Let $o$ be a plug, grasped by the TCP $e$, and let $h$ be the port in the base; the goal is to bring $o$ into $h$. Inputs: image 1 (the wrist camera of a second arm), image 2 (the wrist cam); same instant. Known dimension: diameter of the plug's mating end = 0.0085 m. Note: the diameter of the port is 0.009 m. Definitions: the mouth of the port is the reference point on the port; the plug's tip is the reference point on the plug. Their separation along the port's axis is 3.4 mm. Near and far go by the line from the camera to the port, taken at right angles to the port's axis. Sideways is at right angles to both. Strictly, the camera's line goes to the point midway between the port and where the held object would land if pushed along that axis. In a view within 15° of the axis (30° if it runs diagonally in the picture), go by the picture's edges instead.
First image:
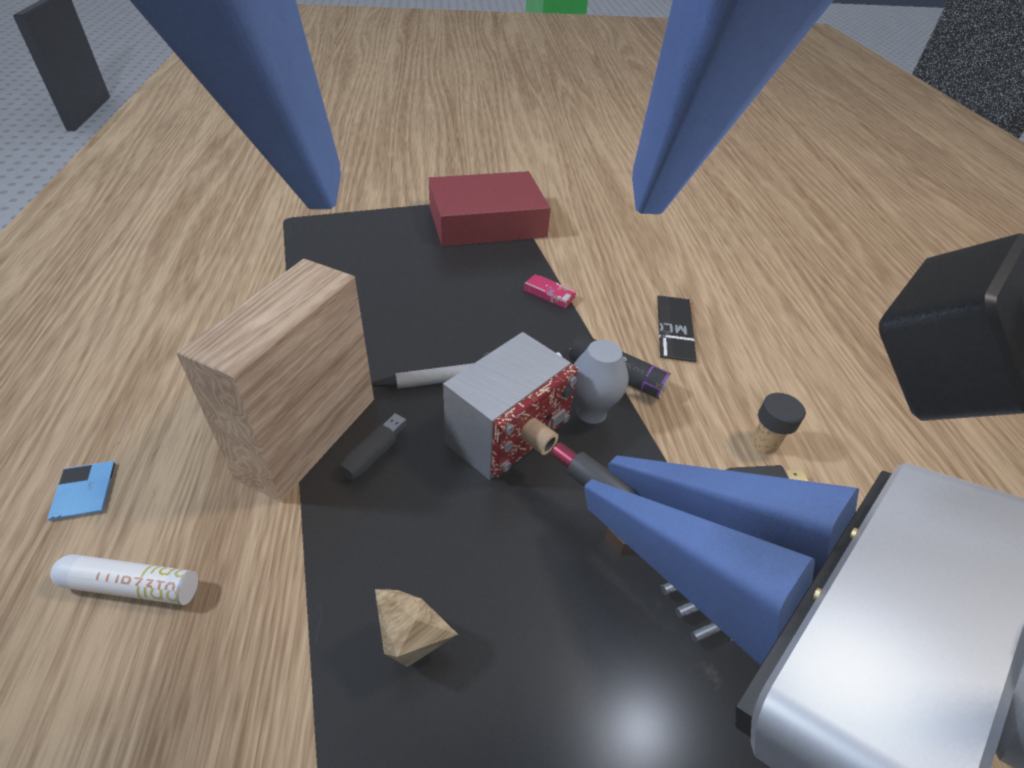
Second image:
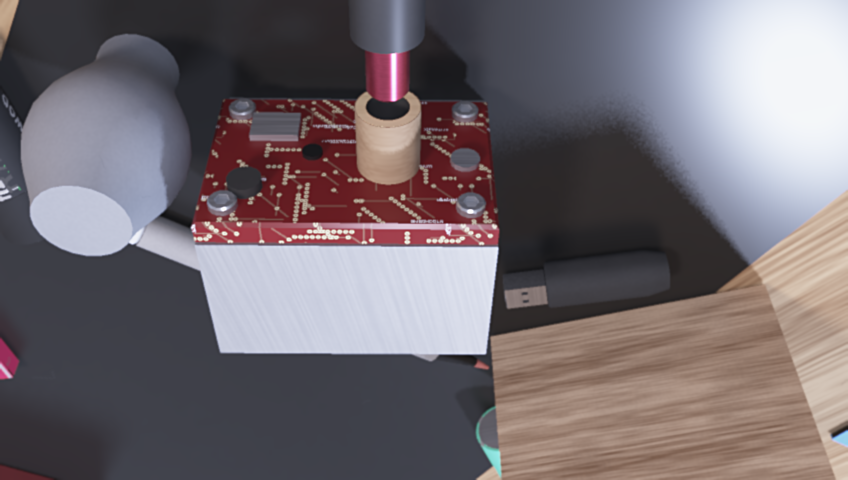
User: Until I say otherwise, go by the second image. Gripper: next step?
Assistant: It's lined up and straight, so guide it straight in.
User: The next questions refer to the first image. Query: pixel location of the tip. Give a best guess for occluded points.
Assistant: (554, 447)
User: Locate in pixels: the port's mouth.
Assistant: (549, 444)
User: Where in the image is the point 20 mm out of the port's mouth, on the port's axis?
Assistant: (579, 466)
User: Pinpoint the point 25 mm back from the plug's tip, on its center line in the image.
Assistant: (592, 475)
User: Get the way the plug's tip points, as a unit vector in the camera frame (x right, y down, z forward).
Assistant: [-0.72, -0.51, 0.47]
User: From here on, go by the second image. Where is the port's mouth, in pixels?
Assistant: (387, 106)
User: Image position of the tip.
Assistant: (387, 93)
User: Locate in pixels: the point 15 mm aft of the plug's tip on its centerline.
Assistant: (387, 27)
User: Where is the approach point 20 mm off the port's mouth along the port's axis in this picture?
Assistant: (386, 20)
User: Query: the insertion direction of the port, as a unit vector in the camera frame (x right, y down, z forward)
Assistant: [-0.02, 0.69, 0.72]
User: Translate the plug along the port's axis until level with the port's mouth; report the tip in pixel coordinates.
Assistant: (387, 106)
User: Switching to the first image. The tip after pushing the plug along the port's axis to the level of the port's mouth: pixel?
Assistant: (549, 444)
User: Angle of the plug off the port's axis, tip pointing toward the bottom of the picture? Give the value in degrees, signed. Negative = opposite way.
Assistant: 0
